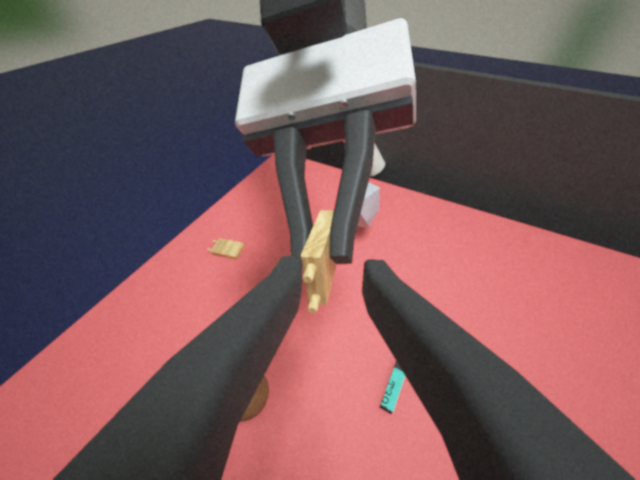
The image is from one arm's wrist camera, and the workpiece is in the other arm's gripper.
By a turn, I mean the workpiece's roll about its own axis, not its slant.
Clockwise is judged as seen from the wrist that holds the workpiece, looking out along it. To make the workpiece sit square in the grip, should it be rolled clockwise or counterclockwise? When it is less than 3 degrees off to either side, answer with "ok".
Clockwise
